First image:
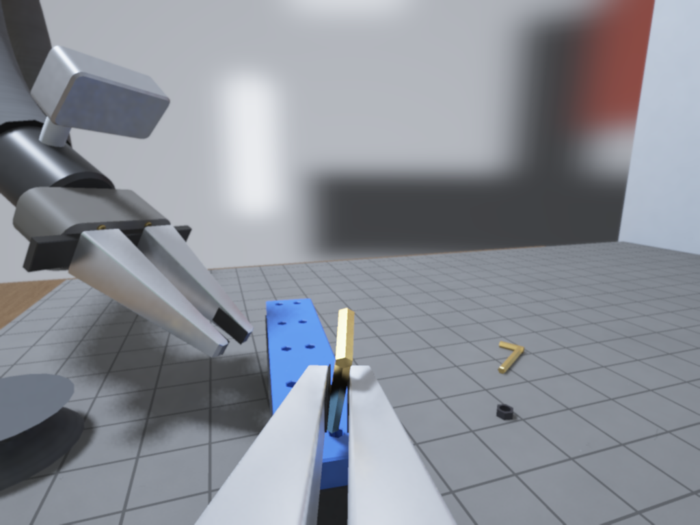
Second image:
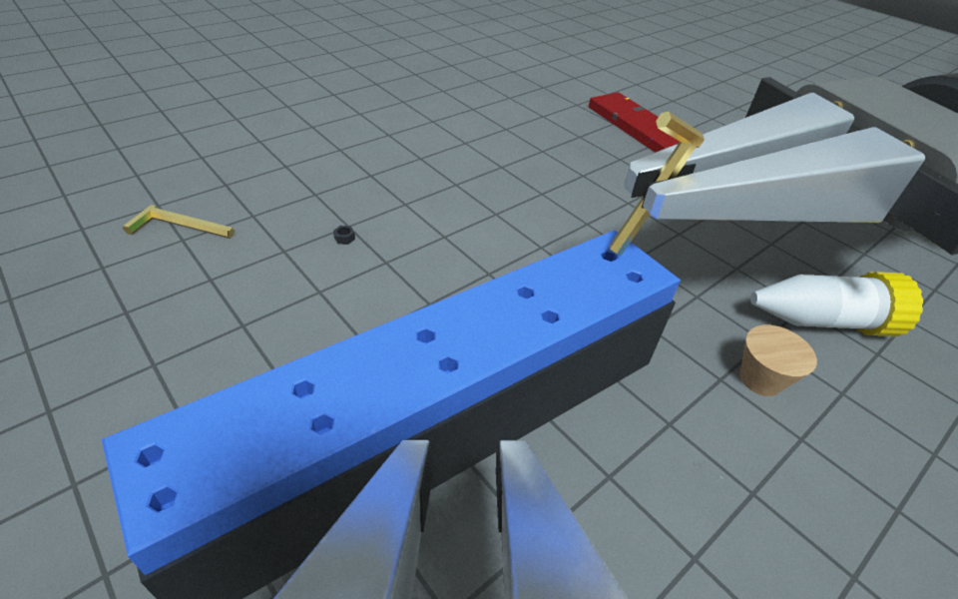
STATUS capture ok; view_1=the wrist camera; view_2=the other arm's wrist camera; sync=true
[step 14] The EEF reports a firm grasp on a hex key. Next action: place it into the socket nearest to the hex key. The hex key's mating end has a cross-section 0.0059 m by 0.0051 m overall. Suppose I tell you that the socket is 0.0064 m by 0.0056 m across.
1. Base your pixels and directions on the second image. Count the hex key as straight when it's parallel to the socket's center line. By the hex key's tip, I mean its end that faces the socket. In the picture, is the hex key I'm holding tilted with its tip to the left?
Yes
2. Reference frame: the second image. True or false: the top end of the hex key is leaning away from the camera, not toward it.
True
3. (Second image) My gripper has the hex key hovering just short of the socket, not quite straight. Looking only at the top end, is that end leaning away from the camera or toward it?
Away from the camera.
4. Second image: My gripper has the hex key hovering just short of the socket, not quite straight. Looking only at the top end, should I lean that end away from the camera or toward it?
Toward the camera.
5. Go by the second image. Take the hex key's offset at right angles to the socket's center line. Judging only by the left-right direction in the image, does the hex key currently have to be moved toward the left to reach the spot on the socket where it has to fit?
Yes
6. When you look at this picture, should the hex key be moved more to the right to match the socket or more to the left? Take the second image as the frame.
left
